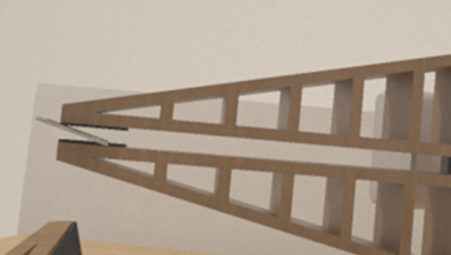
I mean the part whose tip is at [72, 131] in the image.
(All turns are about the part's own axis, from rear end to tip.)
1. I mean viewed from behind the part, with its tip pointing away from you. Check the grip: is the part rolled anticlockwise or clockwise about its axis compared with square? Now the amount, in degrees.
anticlockwise, 16 degrees

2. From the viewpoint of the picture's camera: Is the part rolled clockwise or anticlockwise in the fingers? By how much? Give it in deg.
clockwise, 16 degrees

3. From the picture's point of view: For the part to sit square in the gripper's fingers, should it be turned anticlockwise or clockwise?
anticlockwise

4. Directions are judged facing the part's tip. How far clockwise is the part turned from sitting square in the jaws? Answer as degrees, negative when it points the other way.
+16
